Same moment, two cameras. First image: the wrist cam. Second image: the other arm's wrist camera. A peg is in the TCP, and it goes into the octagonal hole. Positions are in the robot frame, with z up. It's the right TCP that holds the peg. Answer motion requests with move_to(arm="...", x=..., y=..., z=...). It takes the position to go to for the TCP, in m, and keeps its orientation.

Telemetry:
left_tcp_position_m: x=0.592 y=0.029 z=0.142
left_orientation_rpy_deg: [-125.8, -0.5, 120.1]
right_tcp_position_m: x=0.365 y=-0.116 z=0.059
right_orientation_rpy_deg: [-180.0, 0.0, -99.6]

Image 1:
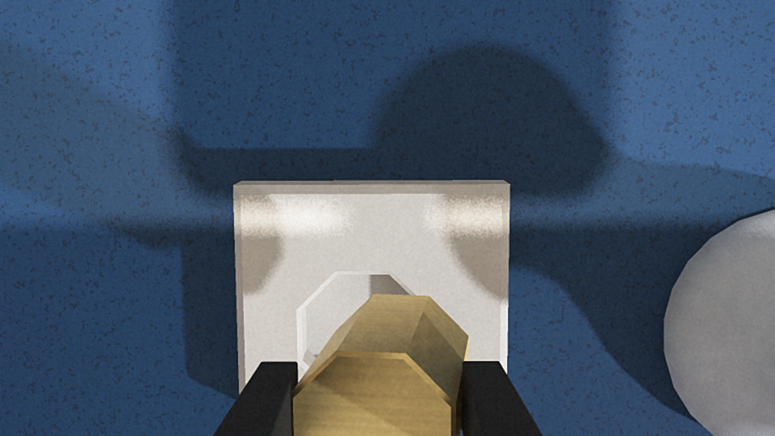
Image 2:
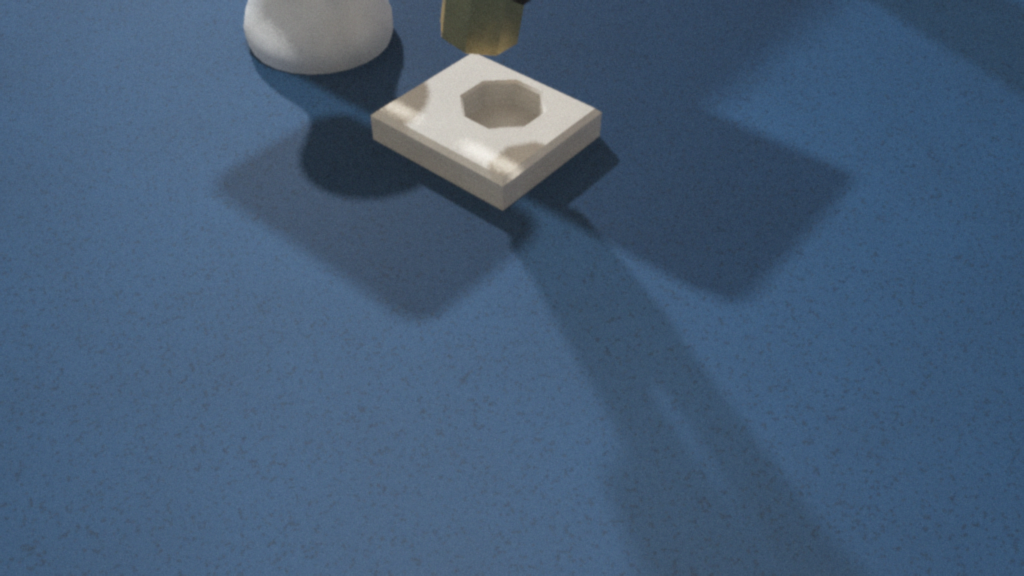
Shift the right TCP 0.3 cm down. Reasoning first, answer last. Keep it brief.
Now at x=0.365 y=-0.116 z=0.059
Move by x=0.000 y=0.000 z=-0.003
x: 0.365 + 0.000 = 0.365
y: -0.116 + 0.000 = -0.116
z: 0.059 - 0.003 = 0.056
Answer: move_to(arm="right", x=0.365, y=-0.116, z=0.056)

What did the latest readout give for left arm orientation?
[-125.8, -0.5, 120.1]
